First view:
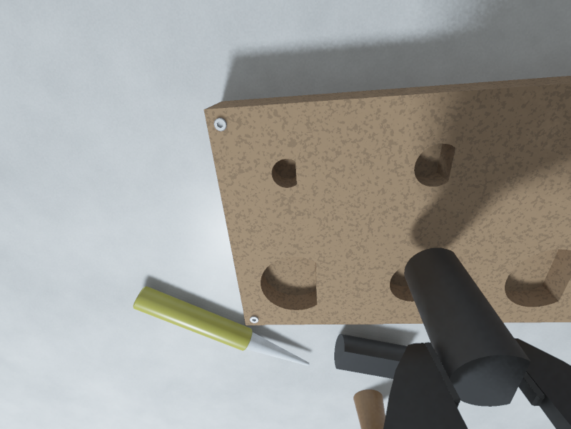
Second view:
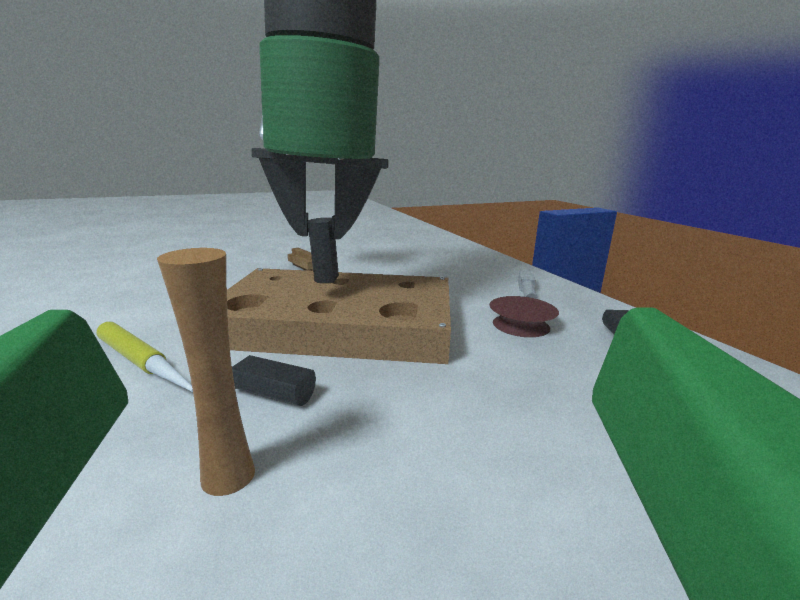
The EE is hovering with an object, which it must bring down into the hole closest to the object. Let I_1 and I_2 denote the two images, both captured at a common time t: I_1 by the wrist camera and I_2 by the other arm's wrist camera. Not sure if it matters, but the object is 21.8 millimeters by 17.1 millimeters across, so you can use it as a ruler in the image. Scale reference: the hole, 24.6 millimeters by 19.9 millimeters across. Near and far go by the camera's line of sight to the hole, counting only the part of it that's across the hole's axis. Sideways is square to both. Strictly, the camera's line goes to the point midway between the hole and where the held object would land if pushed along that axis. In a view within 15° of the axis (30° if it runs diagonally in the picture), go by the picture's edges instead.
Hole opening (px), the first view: [415, 282]
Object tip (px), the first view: [432, 270]
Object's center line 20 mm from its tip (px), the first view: [453, 308]
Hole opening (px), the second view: [324, 306]
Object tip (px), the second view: [328, 279]
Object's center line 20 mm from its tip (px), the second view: [325, 253]
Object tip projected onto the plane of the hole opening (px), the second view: [329, 297]
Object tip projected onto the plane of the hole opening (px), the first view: [419, 248]
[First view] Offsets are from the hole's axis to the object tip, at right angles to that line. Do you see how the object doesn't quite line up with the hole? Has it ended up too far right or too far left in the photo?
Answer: It's ended up too far right.
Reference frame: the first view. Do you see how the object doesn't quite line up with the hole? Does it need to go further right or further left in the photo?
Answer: It needs to go further left.
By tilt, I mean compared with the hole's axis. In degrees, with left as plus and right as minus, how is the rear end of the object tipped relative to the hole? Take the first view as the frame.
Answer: +3°
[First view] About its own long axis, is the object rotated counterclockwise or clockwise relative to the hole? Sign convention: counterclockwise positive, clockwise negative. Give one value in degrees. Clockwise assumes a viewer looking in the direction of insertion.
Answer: +1
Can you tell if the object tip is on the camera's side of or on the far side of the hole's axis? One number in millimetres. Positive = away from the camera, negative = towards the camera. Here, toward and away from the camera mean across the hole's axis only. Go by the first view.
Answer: -17.7
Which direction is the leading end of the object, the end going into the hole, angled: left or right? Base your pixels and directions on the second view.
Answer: right
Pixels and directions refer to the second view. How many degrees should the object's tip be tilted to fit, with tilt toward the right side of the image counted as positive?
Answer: -3°
